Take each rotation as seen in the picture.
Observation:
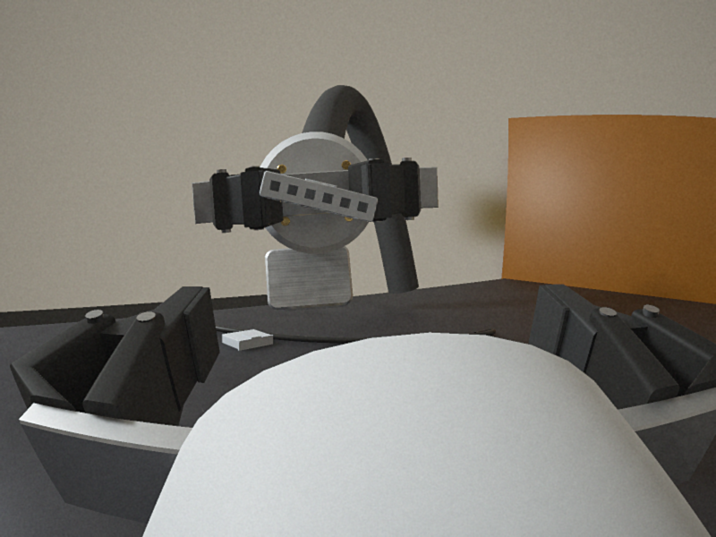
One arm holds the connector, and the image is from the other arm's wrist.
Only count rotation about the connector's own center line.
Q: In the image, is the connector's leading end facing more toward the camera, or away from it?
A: Toward
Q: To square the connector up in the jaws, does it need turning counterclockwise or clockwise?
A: Counterclockwise
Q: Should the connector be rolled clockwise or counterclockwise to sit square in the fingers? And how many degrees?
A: Counterclockwise, 17.3°
